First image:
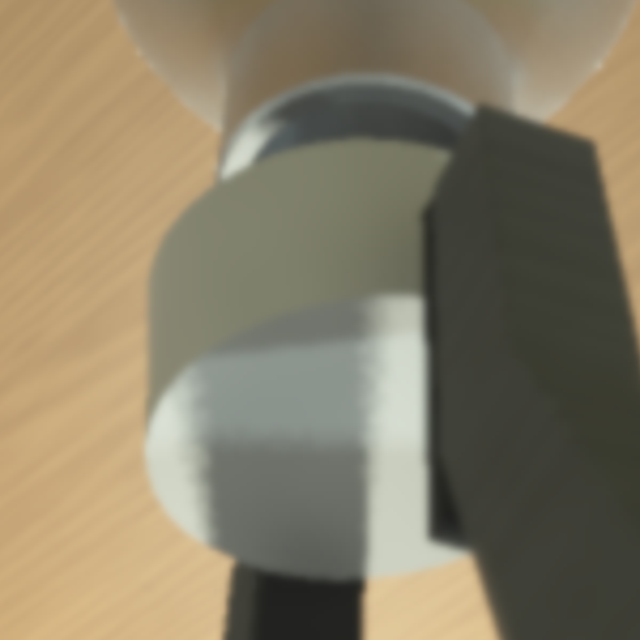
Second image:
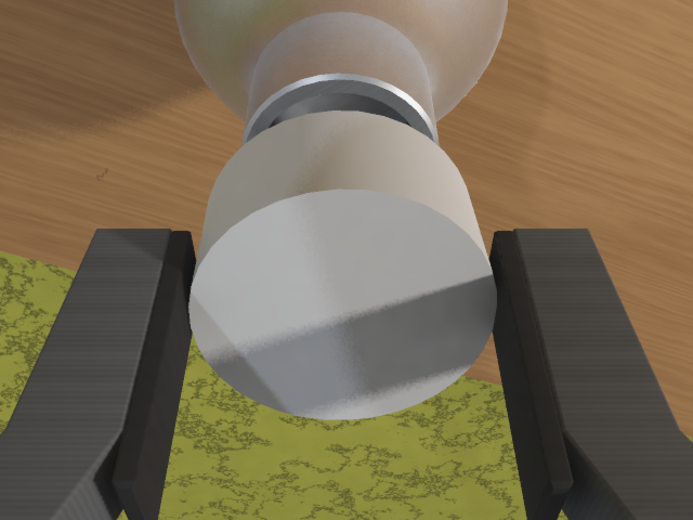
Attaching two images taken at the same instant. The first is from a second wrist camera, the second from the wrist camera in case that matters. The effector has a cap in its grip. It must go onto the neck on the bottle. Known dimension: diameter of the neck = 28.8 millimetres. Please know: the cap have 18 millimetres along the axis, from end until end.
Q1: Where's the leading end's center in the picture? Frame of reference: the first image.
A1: x=351, y=291

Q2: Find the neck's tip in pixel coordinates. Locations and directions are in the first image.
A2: x=368, y=205

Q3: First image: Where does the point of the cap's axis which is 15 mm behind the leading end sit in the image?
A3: x=366, y=424

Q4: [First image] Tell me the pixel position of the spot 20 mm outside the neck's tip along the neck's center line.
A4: x=365, y=355

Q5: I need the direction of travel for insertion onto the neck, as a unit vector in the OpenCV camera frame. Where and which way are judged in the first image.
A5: [0.01, -0.65, 0.76]

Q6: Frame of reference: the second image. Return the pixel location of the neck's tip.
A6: x=340, y=163

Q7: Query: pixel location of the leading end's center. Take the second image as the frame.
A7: x=339, y=229

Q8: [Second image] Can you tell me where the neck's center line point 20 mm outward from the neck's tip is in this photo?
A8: x=340, y=261

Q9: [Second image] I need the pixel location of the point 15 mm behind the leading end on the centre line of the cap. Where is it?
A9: x=343, y=303

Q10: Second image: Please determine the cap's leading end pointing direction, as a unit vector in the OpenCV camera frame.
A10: [-0.03, -0.61, 0.79]

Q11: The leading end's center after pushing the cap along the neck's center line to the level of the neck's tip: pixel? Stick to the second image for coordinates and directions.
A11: x=339, y=171

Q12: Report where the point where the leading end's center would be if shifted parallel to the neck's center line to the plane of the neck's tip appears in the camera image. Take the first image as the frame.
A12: x=354, y=200

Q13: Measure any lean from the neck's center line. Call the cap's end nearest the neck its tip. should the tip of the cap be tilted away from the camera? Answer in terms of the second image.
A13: no

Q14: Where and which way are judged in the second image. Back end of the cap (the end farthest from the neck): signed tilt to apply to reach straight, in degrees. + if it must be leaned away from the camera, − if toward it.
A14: 7°

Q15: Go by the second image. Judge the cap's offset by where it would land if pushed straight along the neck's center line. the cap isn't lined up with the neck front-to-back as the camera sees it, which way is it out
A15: back, away from the camera

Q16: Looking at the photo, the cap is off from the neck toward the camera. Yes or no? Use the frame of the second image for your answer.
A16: No

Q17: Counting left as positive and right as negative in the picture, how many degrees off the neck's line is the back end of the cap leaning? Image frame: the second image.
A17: -2°

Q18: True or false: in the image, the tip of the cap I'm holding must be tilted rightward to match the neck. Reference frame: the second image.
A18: True
